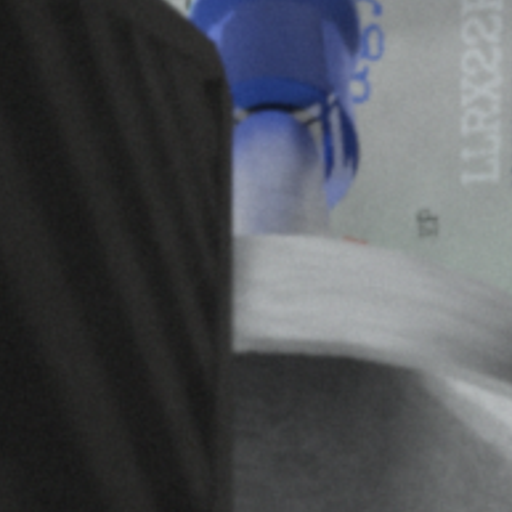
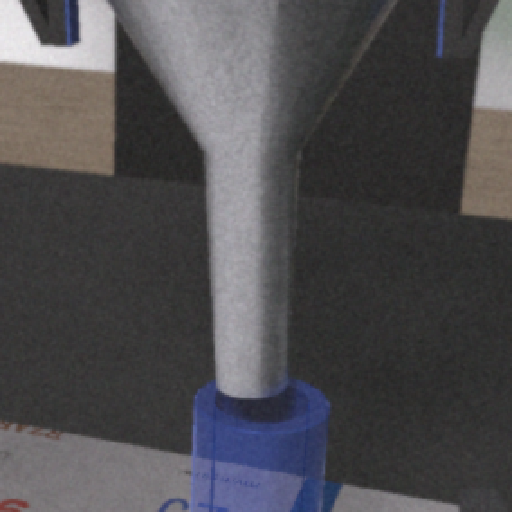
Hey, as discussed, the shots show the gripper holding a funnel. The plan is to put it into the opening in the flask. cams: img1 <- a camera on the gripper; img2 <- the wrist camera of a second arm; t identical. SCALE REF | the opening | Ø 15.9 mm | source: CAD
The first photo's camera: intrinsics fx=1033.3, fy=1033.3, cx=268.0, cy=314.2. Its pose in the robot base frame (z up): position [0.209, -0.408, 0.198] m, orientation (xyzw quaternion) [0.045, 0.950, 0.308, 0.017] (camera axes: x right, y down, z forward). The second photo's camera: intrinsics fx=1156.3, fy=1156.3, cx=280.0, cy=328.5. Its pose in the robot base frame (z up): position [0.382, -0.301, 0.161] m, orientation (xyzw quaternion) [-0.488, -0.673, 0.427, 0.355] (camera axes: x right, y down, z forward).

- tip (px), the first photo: (271, 155)
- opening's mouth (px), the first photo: (273, 158)
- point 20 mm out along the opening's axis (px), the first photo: (273, 238)
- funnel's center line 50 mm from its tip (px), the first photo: (269, 392)
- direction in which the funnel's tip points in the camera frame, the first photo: [0.01, -0.54, 0.84]
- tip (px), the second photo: (252, 383)
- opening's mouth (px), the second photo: (262, 400)
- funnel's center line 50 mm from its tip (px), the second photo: (251, 78)
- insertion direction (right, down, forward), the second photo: [-0.06, 0.92, 0.38]
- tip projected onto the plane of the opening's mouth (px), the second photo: (251, 399)
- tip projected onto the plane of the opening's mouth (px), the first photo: (271, 145)
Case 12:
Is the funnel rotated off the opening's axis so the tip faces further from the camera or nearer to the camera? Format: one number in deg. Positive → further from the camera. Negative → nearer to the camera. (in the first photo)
3
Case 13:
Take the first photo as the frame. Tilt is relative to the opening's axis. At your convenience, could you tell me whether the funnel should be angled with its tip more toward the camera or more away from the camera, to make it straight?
Toward
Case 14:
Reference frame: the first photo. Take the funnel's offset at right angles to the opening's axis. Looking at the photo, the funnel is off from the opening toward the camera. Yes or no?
Yes
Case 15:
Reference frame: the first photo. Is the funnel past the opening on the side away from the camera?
No
